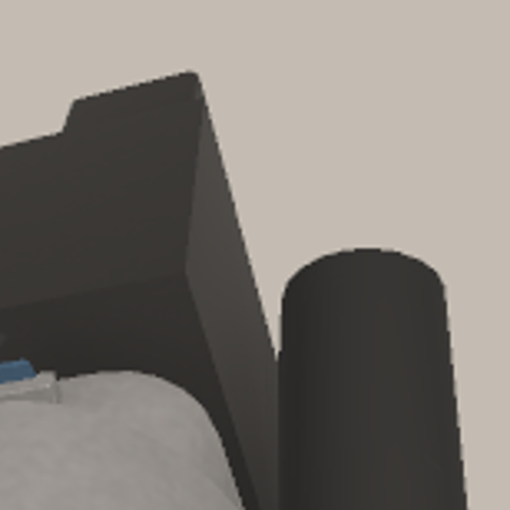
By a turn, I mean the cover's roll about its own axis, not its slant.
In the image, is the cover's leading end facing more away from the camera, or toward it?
away
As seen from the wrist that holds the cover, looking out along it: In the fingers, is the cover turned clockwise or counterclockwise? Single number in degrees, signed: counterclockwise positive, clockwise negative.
15.3
